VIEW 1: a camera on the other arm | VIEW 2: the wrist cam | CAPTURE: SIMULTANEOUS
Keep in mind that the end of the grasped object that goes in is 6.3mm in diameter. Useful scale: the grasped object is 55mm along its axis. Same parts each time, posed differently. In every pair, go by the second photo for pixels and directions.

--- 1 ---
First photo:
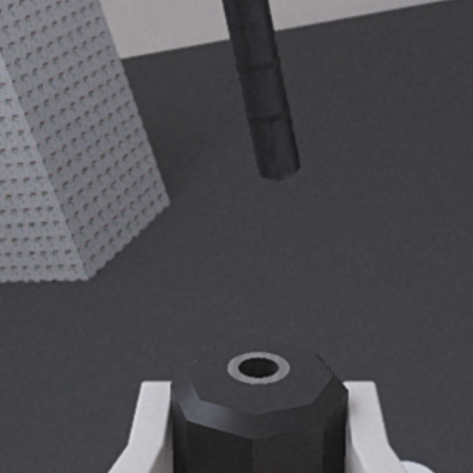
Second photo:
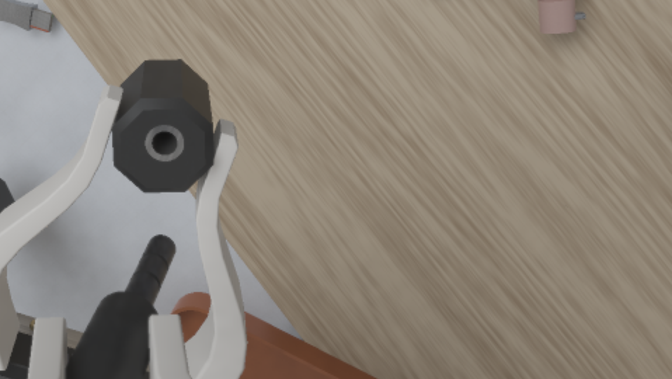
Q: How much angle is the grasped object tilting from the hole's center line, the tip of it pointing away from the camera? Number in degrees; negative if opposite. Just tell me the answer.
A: -1

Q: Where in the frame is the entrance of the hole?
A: (164, 143)

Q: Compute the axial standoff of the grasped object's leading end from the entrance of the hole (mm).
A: 35.8 mm

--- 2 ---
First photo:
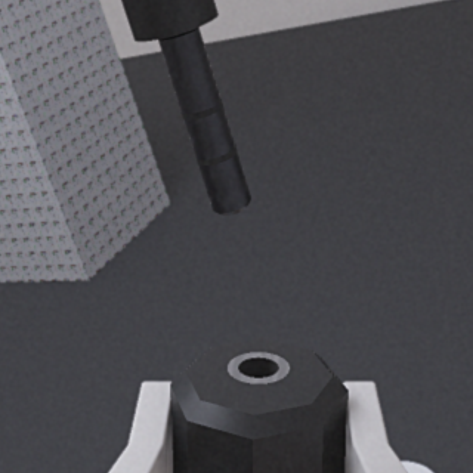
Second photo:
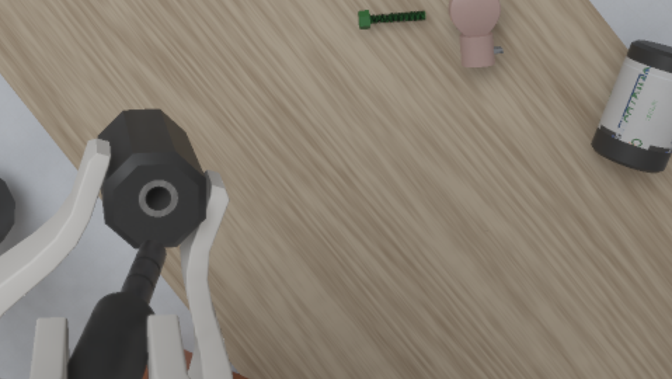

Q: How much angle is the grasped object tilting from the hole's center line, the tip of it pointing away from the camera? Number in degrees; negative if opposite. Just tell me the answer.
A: +4

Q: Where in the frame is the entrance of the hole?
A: (158, 198)

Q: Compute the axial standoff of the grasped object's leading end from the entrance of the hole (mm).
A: 27.9 mm

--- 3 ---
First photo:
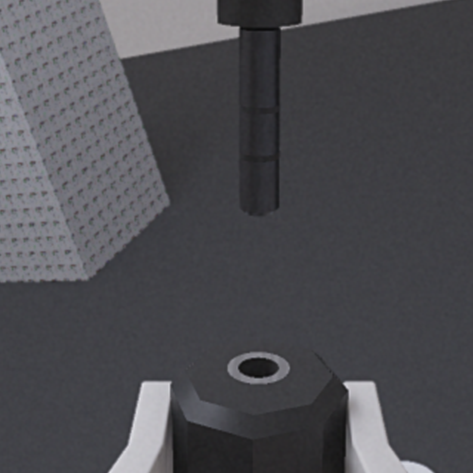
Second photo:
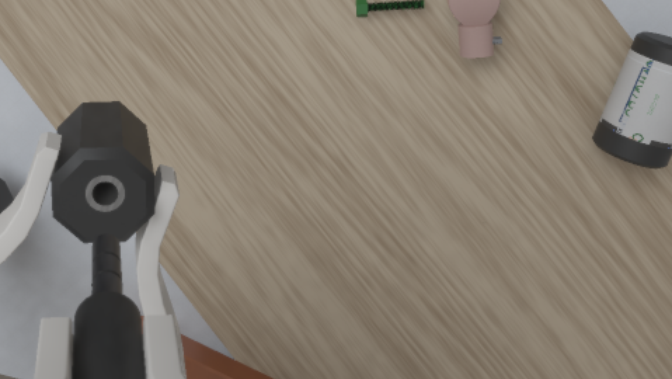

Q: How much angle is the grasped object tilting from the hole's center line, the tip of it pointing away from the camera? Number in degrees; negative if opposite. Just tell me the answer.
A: 0

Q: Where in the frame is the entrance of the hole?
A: (105, 193)

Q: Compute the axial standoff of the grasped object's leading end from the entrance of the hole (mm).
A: 26.8 mm

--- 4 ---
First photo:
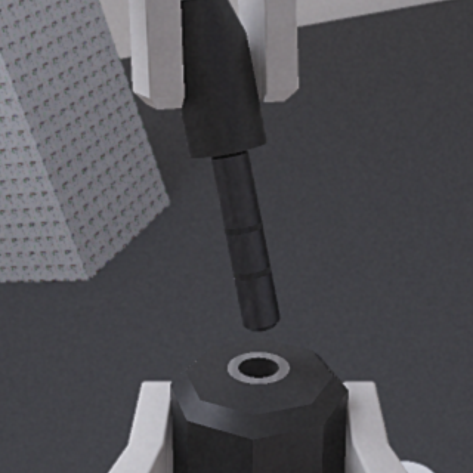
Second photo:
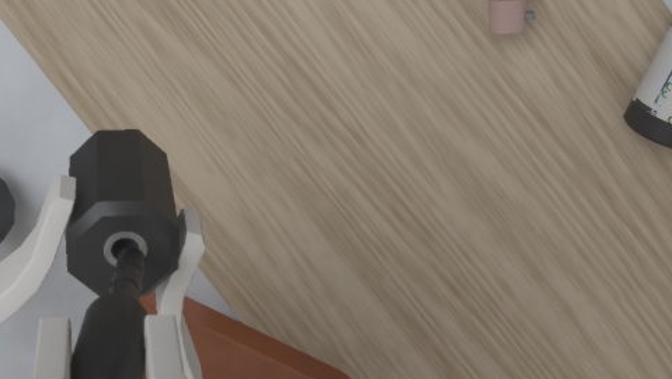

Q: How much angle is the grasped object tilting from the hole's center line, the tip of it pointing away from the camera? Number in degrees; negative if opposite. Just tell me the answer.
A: +12

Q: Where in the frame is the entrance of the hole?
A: (125, 249)

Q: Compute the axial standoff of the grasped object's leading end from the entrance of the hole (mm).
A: 6.1 mm

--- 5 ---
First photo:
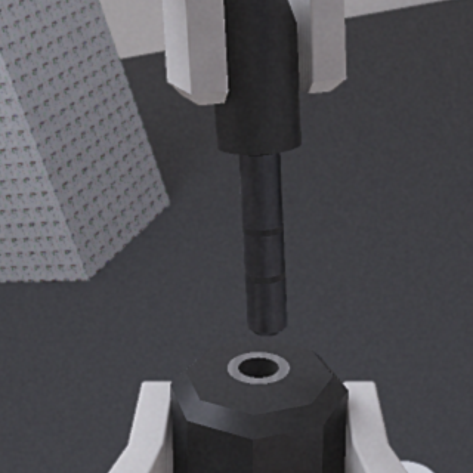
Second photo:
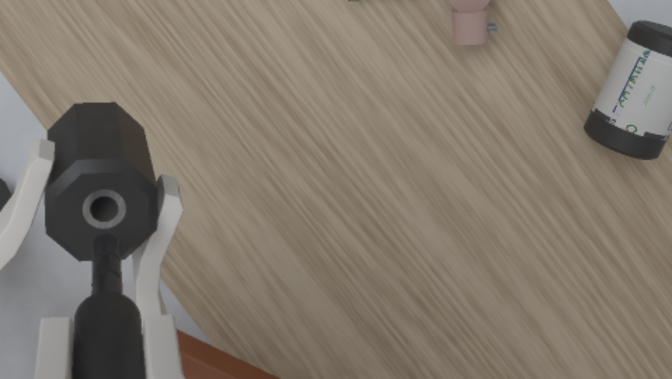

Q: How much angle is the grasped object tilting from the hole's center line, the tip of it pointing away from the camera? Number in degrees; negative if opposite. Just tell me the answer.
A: +3

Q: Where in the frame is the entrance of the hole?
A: (104, 209)

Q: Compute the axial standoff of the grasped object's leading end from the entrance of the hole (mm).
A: 8.7 mm

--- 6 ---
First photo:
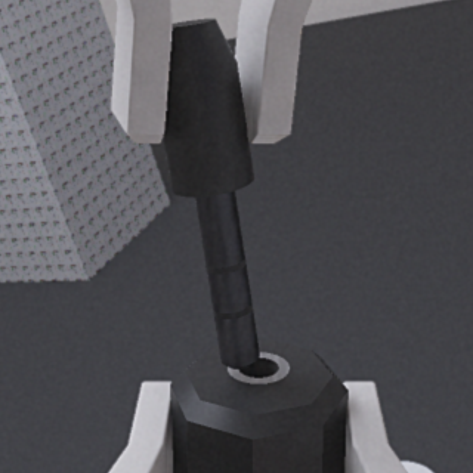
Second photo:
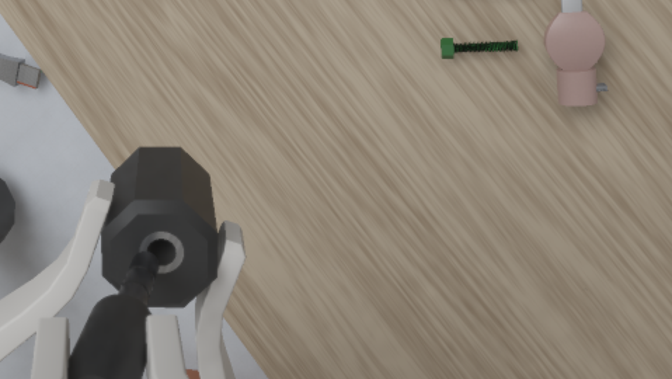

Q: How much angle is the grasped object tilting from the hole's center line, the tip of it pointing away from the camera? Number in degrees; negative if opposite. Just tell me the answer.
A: +4

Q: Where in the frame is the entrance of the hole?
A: (161, 252)

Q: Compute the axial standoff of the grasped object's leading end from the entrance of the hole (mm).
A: 2.3 mm
